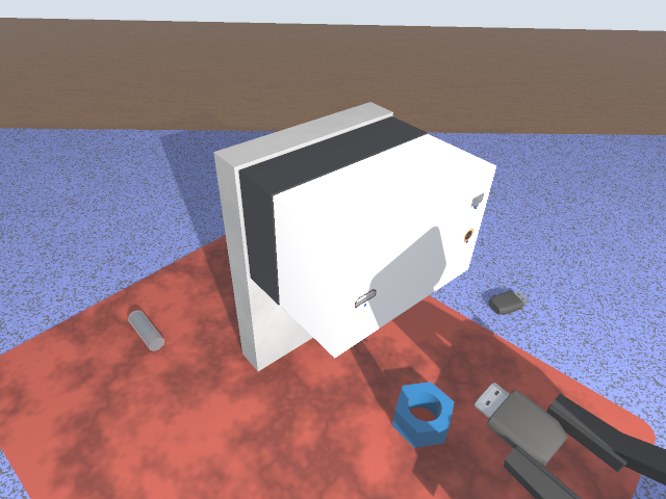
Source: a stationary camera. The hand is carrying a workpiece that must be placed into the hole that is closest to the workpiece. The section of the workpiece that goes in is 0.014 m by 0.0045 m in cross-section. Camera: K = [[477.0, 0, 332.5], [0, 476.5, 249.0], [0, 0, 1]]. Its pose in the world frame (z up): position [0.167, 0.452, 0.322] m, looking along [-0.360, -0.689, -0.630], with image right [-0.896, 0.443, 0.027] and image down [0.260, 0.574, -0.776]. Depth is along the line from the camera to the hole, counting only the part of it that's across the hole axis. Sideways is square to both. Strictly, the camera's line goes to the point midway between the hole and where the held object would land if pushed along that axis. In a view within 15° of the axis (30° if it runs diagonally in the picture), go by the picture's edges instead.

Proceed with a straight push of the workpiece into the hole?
No. Roll the workpiece 20 degrees clockwise, as seen from its tail end. Then slide it straight in.
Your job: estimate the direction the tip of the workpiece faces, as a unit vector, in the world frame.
[0.24, -0.97, 0.00]
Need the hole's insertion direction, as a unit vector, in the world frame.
[0.24, -0.97, 0.00]
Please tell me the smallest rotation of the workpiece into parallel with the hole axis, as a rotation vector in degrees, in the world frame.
[0, 0, 0]
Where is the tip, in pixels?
(484, 393)
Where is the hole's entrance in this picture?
(365, 297)
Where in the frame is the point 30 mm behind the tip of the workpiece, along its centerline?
(544, 442)
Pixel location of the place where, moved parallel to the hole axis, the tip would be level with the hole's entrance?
(365, 297)
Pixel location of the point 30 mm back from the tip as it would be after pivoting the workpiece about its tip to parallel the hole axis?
(544, 442)
